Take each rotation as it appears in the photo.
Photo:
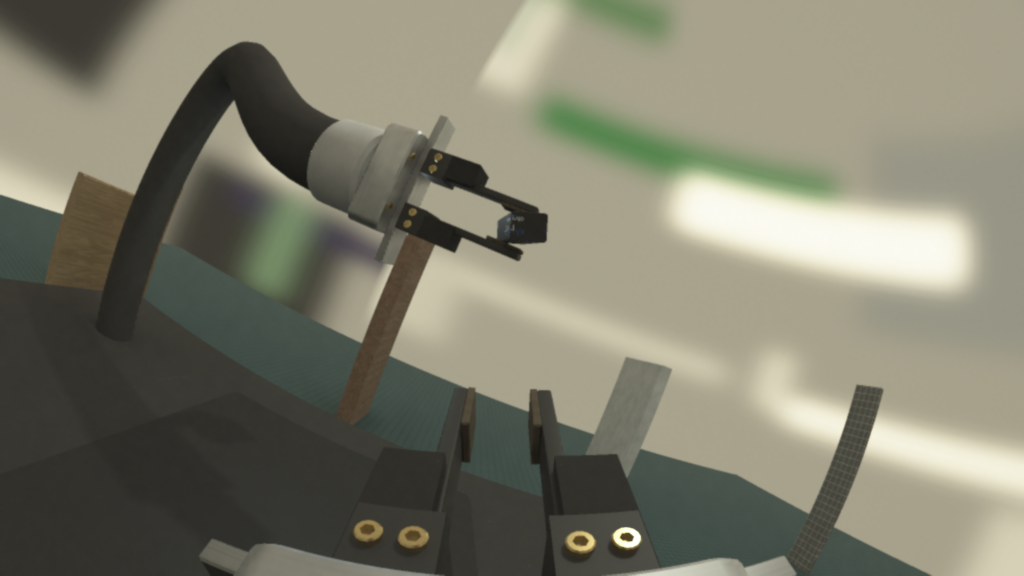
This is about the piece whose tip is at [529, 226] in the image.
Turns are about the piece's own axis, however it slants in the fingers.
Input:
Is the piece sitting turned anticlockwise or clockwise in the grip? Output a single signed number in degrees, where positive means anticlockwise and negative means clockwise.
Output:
+21
